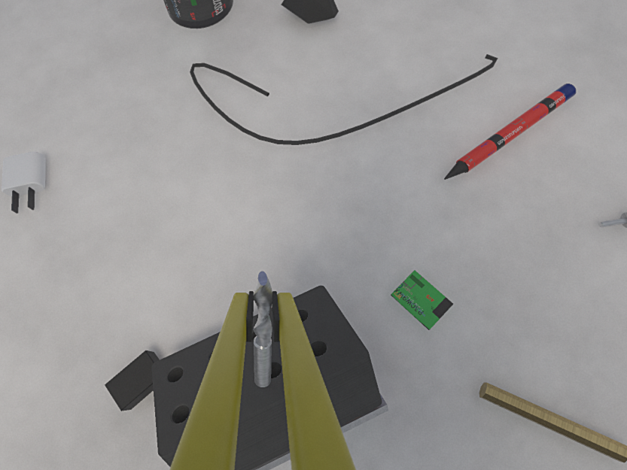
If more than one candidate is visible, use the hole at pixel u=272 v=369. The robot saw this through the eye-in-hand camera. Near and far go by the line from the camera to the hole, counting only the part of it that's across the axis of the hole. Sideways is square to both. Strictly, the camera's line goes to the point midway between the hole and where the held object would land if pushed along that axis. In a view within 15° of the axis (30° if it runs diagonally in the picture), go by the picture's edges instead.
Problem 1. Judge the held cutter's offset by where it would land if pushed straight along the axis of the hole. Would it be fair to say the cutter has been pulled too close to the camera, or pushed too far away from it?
pulled
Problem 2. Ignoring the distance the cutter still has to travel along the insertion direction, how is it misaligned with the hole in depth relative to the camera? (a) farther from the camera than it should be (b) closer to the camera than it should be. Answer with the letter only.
b
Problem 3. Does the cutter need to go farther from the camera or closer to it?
Farther from the camera, by 10.3 mm.
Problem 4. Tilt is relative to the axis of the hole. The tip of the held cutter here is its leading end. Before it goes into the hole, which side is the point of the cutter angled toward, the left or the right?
It's angled toward the left.
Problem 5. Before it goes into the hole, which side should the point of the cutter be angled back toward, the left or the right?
It should be angled back toward the right.
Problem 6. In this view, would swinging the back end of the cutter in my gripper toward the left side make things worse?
No
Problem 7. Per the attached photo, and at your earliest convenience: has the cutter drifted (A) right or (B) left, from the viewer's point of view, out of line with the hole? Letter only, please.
B
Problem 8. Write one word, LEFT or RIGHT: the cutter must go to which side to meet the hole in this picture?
RIGHT
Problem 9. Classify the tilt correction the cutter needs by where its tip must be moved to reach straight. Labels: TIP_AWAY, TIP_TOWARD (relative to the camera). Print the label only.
TIP_TOWARD
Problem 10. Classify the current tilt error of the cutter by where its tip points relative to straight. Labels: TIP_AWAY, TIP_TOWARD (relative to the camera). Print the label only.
TIP_AWAY
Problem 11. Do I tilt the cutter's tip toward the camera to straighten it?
Yes.
